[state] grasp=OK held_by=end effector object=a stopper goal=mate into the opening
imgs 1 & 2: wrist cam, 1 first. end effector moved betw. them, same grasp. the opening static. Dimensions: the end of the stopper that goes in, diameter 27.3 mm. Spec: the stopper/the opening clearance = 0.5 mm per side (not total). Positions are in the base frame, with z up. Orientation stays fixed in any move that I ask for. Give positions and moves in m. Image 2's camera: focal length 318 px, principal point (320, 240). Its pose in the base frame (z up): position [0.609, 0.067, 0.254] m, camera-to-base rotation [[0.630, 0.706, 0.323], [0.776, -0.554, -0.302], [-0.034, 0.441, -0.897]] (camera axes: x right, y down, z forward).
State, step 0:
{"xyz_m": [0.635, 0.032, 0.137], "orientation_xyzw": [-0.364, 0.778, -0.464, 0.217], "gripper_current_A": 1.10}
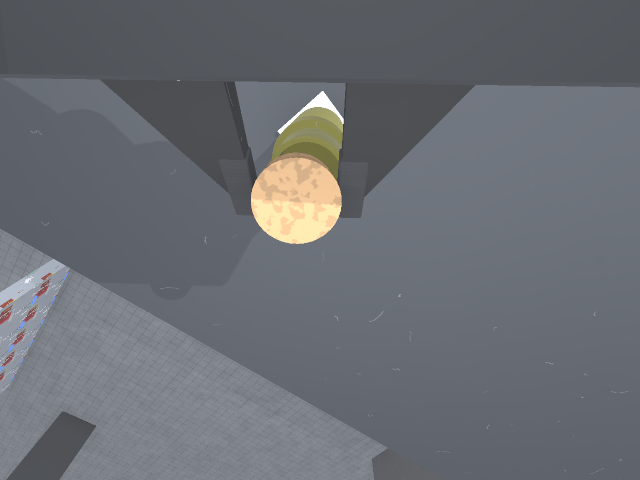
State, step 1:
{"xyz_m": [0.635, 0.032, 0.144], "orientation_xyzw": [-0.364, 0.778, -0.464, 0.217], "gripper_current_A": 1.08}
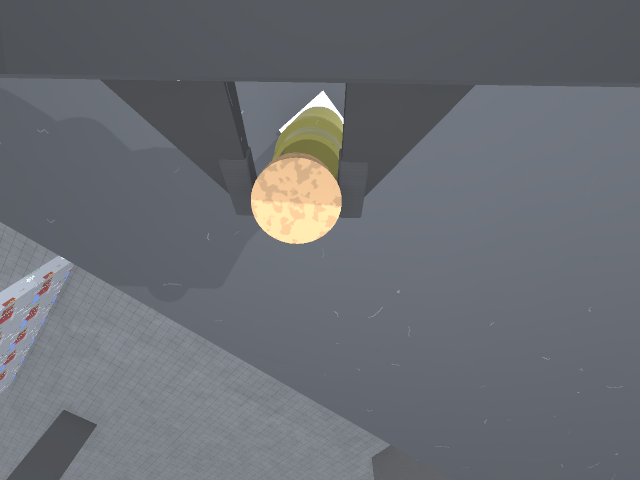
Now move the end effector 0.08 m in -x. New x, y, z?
[0.555, 0.032, 0.144]

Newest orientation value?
[-0.364, 0.778, -0.464, 0.217]
